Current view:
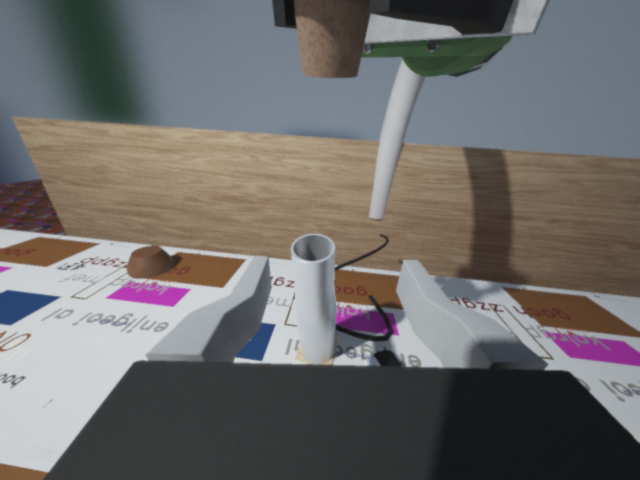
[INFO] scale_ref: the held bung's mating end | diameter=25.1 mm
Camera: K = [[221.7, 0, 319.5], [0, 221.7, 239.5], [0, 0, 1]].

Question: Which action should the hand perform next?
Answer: Swing the held bung's rear end 2° to the left and 3° away from the viewer, pivoting on its leading end. Shift the held bung 9.5 mm to the left and 2.9 mm away from the viewer. Then guide it straight in.
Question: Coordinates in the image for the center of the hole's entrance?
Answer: [313, 247]
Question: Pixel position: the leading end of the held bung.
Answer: [329, 74]
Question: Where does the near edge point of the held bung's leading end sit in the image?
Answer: [331, 78]
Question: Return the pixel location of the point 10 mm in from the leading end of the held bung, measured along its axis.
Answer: [331, 39]
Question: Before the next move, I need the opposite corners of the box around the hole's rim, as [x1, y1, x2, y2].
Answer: [293, 235, 332, 260]
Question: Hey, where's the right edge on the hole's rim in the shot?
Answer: [332, 246]
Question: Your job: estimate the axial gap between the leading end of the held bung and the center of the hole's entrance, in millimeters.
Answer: 90.3
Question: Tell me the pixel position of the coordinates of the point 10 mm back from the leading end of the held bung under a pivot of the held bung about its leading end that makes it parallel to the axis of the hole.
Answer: [330, 39]
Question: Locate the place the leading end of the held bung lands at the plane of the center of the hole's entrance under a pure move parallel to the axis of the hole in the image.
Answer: [327, 249]
